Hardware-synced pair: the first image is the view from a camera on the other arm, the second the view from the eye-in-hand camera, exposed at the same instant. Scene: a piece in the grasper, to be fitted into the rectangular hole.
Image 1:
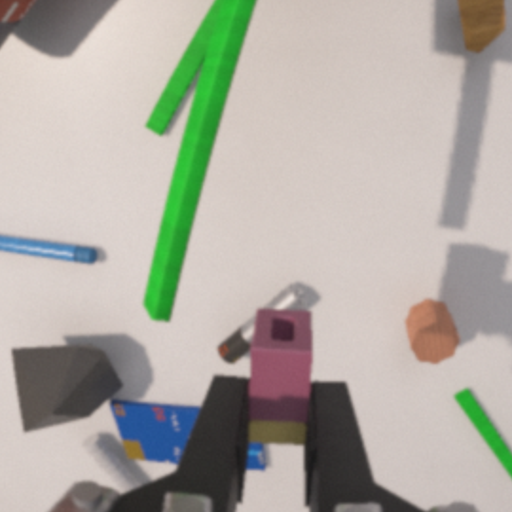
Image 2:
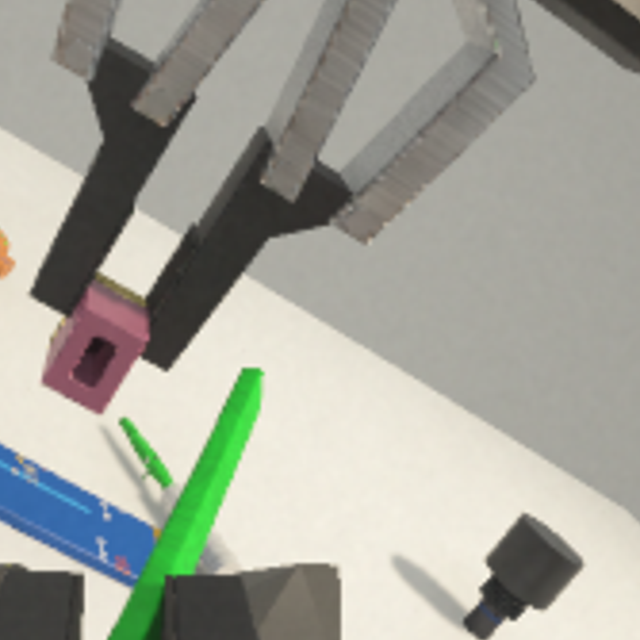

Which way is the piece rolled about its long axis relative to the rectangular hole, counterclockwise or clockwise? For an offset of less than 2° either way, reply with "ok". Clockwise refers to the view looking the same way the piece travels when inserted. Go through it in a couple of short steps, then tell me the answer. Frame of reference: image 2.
Across its tip, its midline runs from [239, 388] to [262, 391]
Matched to the rectangular hole, that would run from [241, 383] to [260, 395]
So it's rolled about 29° counterclockwise
So: counterclockwise
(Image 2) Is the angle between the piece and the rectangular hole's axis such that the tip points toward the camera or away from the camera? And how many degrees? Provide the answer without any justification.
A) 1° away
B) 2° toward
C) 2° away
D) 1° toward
B
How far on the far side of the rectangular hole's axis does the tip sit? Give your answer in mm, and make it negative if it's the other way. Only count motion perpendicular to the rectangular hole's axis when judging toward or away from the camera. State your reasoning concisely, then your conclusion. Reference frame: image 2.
Image 2: tip at [251, 389], rectangular hole at [93, 362]
Image 1: tip at [156, 312], rectangular hole at [283, 328]
Let g be the gap along the axis, d the offset away from image 2's camera, and s the offset to the right in image 2
s ≈ 24.5 mm
In image 2 it looks 2.0 mm out along the axis: 0.34 g + 0.92 d - 0.21 s = 2.0
In image 1 it looks 1.1 mm out along the axis: 0.84 g + 0.43 d - 0.33 s = 1.1
Solving: g = 8.6 mm, d = 4.6 mm
So: 4.6
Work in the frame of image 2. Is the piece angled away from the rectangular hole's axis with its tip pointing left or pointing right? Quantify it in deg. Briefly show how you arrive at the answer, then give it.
Tip at [251, 389]
50 mm back along its center line: [169, 569]
If it were straight, that would be at [302, 550]
The difference has a component of 133.6 px left
At about 8.94 px/mm, that's 133.6 / 8.94 = 14.9 mm
Its back end leans asin(14.9 / 50) = 17° that way, so its tip points right
So: right, 17°
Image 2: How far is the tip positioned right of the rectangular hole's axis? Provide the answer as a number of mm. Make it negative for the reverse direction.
24.5
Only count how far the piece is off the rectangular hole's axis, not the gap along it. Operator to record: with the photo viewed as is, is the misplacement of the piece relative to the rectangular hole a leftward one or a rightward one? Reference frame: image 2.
Rightward
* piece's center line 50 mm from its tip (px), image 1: [230, 27]
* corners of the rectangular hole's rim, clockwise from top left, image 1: [272, 316], [295, 317], [294, 340], [270, 339]
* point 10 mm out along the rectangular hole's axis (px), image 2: [91, 384]
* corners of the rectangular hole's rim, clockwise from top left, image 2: [94, 334], [119, 348], [93, 390], [68, 377]
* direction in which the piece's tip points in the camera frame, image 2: [0.29, -0.30, 0.91]
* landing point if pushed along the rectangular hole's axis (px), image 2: [245, 371]
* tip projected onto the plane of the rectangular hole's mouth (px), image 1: [159, 351]
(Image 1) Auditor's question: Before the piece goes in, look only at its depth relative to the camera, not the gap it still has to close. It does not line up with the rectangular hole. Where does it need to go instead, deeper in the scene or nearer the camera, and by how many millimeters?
Deeper in the scene, 7.9 mm
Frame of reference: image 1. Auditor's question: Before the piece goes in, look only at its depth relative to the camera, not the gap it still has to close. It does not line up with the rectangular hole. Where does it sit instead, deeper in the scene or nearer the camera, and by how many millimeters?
Nearer the camera, 7.9 mm
